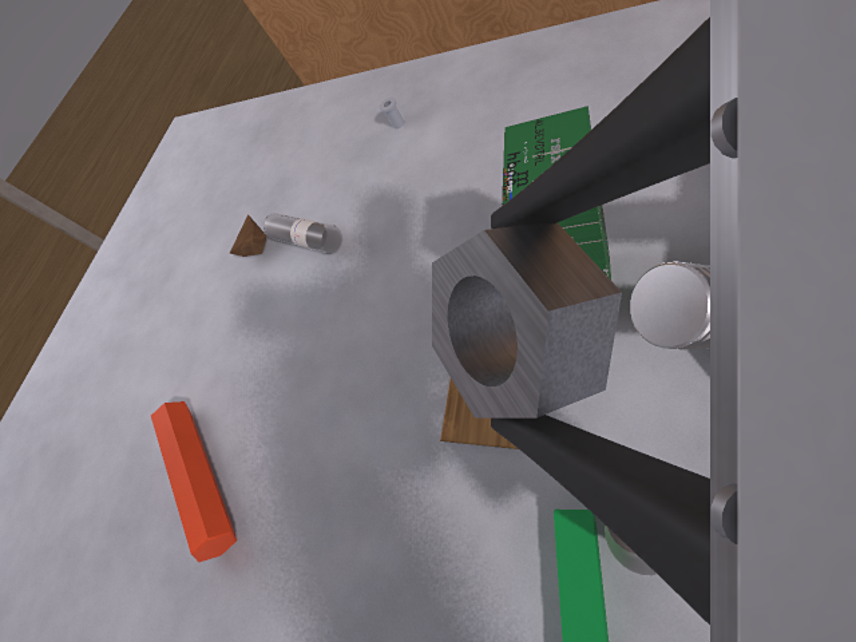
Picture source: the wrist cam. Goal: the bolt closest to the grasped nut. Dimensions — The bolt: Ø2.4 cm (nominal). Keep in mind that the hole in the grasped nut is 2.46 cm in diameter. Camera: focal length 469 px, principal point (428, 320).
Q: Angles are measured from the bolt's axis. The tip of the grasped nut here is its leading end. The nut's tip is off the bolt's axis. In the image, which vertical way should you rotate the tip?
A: Down
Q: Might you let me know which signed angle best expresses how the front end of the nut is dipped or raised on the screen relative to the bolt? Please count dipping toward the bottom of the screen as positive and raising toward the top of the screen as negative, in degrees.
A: -11°
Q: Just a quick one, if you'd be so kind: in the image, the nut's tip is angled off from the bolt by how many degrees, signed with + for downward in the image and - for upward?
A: -11°
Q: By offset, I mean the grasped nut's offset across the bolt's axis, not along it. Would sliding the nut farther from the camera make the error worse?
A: Yes
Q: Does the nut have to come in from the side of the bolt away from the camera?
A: Yes
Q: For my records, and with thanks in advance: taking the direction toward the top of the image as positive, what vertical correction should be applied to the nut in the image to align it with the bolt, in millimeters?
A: +2.7 mm
